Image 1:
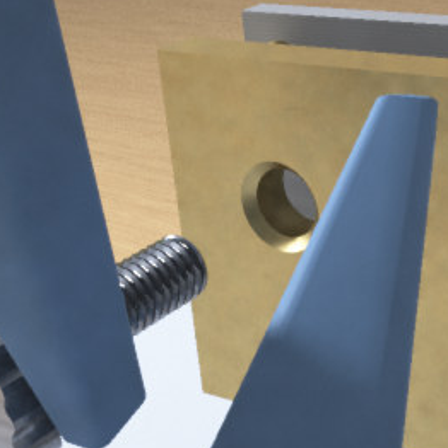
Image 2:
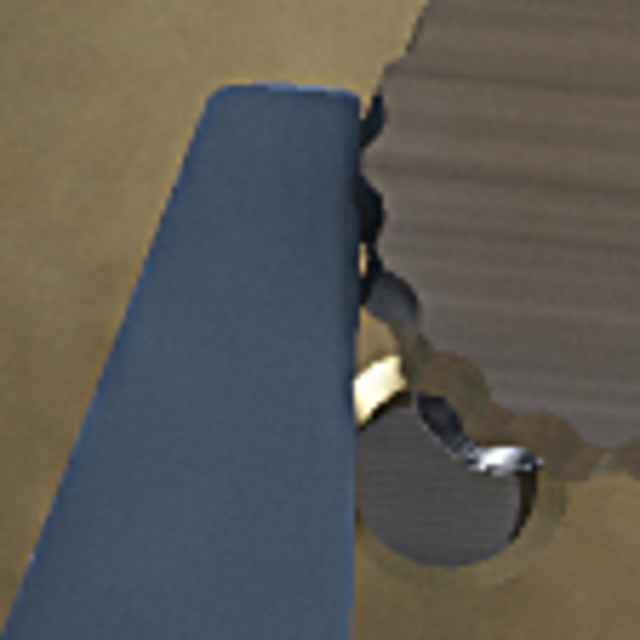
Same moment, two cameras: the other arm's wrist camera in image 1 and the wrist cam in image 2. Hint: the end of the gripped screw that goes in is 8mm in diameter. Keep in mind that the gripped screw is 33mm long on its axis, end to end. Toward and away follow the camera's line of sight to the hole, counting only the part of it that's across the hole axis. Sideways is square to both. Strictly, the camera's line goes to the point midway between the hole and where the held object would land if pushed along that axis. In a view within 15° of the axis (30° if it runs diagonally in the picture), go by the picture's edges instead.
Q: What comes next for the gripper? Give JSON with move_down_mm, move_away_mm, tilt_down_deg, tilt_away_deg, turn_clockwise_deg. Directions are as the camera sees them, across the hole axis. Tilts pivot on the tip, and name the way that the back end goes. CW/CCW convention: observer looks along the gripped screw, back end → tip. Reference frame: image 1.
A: {"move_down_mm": -0.2, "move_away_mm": 0.3, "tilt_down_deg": 0, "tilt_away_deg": 0, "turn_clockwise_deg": 0}
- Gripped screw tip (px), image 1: [183, 265]
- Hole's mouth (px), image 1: [279, 207]
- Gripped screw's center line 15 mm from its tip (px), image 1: [86, 322]
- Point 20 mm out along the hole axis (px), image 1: [172, 269]
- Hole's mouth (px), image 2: [446, 468]
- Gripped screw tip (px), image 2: [497, 387]
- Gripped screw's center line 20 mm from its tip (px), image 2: [576, 273]
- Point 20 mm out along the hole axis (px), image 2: [509, 380]
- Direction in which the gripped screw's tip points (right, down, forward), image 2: [-0.01, 0.36, 0.93]
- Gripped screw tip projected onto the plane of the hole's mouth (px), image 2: [440, 467]
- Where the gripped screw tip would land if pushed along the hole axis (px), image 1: [281, 207]
